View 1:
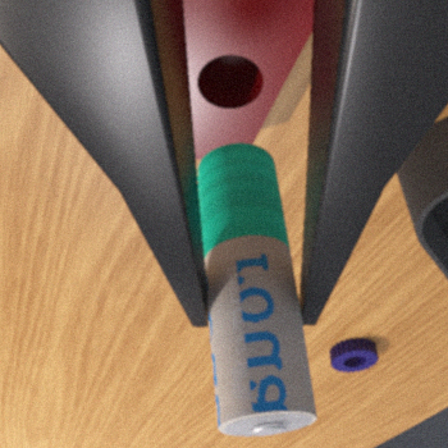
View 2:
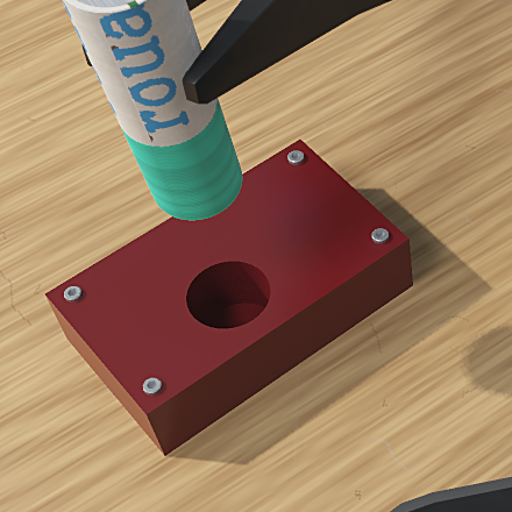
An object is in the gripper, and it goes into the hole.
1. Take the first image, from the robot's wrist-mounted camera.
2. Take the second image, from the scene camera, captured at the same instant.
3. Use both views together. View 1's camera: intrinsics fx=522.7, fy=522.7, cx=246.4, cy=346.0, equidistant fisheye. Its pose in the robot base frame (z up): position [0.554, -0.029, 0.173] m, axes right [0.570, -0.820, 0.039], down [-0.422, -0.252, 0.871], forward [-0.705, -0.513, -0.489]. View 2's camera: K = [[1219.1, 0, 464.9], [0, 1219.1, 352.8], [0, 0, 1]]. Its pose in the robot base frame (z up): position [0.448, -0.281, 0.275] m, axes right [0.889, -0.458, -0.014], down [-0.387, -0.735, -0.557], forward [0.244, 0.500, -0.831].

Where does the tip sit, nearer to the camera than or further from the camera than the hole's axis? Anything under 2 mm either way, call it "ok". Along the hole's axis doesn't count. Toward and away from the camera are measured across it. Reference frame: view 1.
ok

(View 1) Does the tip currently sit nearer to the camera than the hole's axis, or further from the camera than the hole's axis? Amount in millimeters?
further, 0.3 mm

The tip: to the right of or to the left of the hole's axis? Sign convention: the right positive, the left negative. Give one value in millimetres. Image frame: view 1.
0.9

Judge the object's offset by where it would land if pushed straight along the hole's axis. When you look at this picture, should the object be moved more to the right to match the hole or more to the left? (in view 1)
left

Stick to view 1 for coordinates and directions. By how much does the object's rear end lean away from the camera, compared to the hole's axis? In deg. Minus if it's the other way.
8

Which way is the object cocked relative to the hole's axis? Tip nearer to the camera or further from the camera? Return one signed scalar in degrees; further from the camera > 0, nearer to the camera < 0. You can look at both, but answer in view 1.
-8

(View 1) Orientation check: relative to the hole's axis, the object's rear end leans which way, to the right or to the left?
right

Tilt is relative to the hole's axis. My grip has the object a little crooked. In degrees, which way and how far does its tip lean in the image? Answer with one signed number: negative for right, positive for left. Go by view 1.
4°
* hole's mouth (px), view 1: (230, 82)
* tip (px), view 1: (236, 168)
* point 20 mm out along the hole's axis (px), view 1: (231, 116)
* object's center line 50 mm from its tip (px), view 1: (257, 339)
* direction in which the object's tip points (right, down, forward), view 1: [-0.11, -0.93, 0.36]
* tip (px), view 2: (197, 182)
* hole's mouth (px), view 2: (228, 294)
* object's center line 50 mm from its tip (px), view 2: (140, 39)
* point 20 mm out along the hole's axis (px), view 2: (214, 245)
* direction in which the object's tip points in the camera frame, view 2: [0.02, 0.42, 0.91]
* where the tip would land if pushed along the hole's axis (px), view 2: (230, 296)
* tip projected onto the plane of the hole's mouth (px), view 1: (232, 83)
